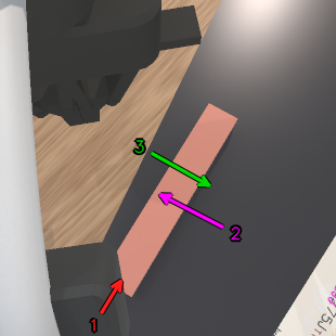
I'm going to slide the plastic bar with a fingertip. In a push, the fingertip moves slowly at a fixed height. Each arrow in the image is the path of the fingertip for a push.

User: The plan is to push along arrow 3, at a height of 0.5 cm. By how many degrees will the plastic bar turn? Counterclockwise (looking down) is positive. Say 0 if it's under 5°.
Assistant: -34
